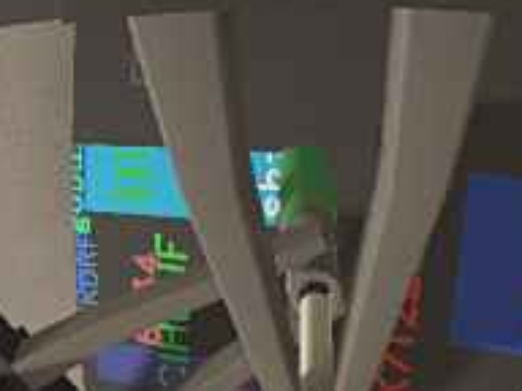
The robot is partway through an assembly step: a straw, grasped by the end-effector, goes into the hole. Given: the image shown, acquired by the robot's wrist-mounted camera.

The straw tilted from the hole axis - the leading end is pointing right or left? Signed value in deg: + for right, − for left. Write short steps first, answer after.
Leading end at (315, 305)
30 mm back along its center line: (316, 364)
If it were straight, that would be at (321, 363)
The difference has a component of 4.6 px left
At about 3.63 px/mm, that's 4.6 / 3.63 = 1.3 mm
Its rear end leans asin(1.3 / 30) = 2° that way, so its leading end points right
Answer: 2

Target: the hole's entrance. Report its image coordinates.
(314, 294)

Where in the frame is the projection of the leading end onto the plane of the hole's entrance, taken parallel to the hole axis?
(315, 295)

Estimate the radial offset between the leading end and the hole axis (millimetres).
0.4 mm
